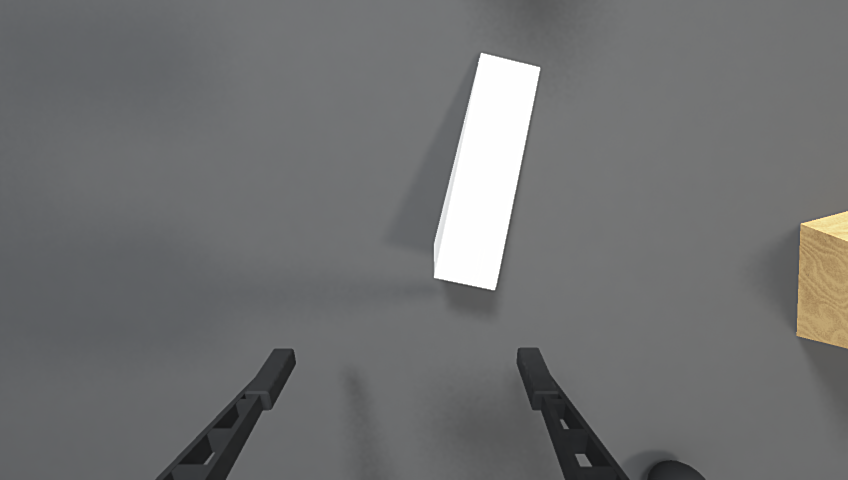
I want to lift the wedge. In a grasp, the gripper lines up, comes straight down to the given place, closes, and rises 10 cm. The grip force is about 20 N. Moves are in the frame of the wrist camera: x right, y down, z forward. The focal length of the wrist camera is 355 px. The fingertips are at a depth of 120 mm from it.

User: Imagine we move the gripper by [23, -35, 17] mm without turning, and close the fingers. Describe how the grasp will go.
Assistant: It's held firmly, and lifts cleanly.
